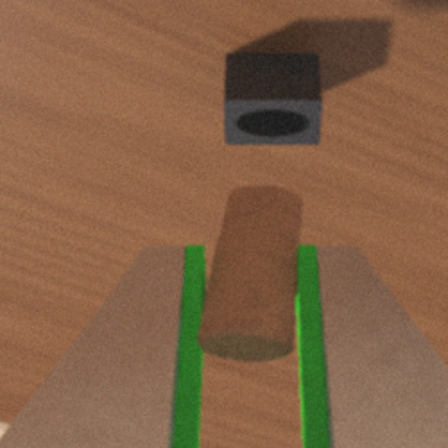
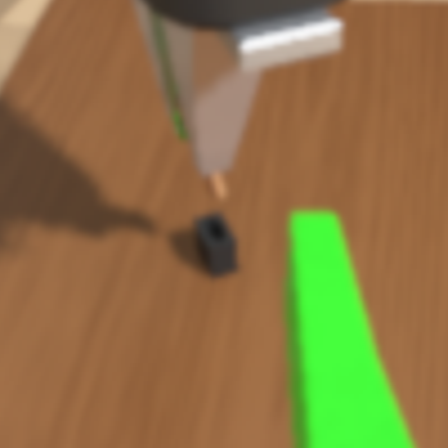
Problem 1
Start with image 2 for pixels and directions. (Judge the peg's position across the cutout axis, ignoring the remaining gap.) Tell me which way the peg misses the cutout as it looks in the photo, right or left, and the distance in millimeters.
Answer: Right, 1.0 millimeters
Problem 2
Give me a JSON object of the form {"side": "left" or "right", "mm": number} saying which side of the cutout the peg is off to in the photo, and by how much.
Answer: {"side": "right", "mm": 1.0}
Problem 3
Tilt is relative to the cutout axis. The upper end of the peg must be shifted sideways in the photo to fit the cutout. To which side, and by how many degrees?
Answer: Right, 11°
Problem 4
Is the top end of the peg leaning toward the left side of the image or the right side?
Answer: Left side
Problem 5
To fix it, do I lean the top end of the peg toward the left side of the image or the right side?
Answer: Right side
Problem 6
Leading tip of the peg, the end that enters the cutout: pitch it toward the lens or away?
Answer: Toward the lens
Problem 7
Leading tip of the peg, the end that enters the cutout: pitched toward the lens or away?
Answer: Away
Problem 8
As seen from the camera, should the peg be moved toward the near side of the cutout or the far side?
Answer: far
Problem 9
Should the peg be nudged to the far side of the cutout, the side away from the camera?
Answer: Yes
